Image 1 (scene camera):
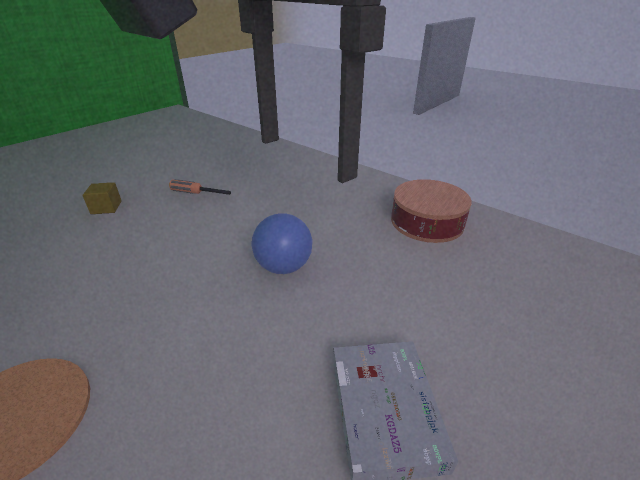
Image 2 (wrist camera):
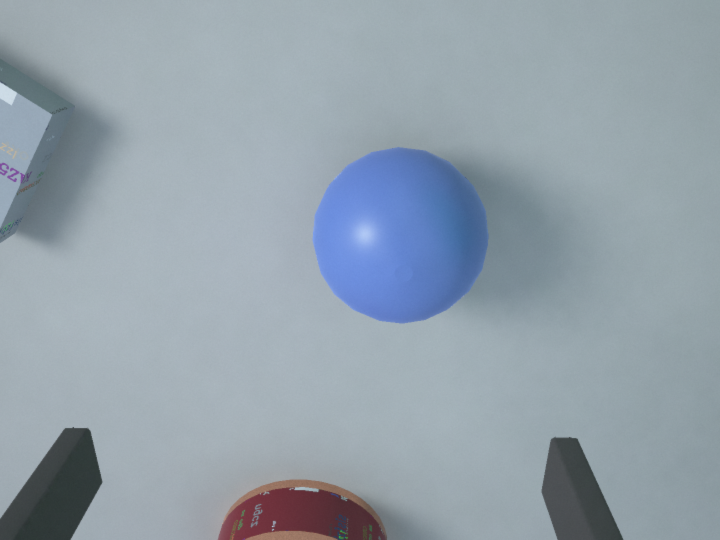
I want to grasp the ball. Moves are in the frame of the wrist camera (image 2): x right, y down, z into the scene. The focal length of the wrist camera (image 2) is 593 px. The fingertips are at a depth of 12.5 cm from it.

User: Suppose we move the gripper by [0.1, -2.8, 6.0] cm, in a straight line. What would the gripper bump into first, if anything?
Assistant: Nothing

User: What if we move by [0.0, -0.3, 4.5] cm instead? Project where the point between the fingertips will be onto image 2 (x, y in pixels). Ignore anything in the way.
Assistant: [330, 396]

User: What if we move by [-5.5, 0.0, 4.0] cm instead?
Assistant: [133, 411]

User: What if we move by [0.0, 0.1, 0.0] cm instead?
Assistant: [320, 460]
